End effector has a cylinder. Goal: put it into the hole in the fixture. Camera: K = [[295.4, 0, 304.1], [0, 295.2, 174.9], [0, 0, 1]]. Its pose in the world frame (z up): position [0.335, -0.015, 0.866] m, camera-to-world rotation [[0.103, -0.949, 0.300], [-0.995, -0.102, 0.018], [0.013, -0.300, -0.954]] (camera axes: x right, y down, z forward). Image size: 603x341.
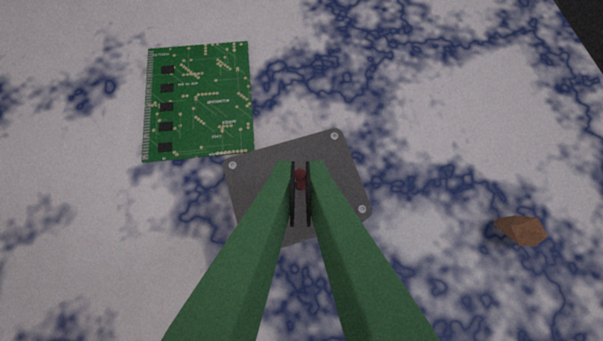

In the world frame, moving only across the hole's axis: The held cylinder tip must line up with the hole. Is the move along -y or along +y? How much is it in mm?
+y, 1 mm
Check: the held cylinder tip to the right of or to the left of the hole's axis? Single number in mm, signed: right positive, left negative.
1
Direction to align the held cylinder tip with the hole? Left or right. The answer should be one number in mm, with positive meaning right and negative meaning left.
-1
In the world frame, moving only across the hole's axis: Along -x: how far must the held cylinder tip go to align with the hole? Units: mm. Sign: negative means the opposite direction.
-1
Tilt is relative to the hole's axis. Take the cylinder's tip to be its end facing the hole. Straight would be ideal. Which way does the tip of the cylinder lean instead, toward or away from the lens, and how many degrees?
Away from the lens, 8.5°
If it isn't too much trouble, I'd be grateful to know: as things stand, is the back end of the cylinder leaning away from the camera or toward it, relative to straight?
Toward
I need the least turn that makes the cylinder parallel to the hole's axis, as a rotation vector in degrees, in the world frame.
[0, 9, 0]
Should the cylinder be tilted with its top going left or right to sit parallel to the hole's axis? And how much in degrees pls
right, 1.1°
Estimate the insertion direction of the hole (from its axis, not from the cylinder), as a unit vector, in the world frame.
[0.00, 0.00, -1.00]
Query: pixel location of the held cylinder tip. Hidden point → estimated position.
(301, 185)
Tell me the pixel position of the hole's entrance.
(300, 184)
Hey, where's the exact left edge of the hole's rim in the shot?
(294, 184)
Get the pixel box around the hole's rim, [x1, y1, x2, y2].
[294, 179, 306, 190]
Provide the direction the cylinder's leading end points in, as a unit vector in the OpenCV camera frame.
[0.01, 0.16, 0.99]
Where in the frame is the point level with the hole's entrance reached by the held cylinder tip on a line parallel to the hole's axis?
(301, 186)
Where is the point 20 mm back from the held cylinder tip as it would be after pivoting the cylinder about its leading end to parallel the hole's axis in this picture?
(301, 174)
